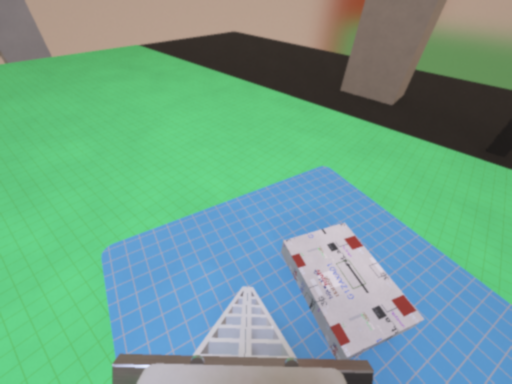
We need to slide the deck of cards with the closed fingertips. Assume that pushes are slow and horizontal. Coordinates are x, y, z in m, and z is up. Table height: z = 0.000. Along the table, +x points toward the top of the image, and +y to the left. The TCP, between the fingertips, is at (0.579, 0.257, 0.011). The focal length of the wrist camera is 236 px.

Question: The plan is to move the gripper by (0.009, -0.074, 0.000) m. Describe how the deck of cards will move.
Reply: It slides along with almost no turn.

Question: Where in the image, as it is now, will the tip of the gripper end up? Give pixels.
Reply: (350, 280)

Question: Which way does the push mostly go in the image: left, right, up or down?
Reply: right
